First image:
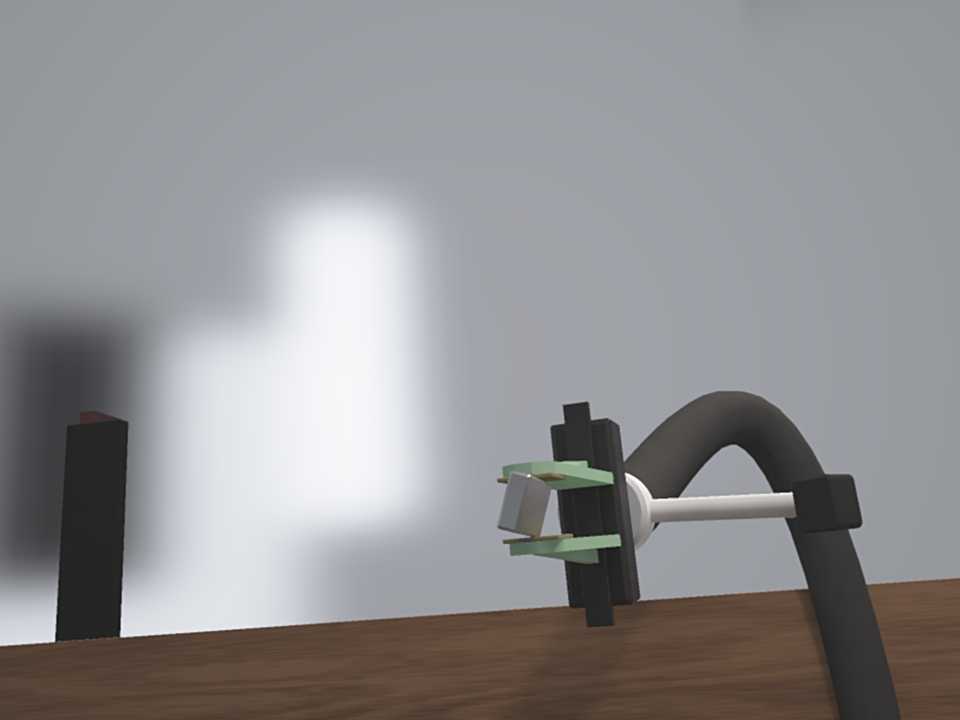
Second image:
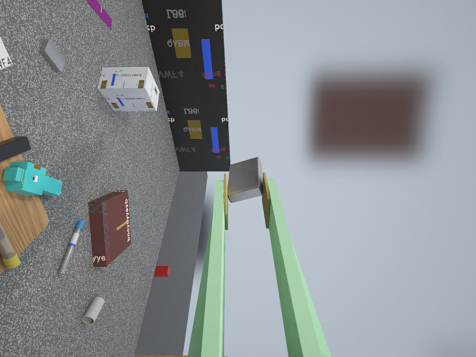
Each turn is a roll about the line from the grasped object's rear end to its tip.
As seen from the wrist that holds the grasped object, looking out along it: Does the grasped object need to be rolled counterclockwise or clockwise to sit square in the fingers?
Clockwise

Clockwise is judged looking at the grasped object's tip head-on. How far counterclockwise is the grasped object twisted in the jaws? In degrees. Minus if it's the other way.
-19

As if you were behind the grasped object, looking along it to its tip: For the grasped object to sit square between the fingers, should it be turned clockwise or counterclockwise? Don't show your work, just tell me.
Clockwise

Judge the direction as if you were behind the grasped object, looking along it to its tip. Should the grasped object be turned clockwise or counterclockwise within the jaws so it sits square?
Clockwise
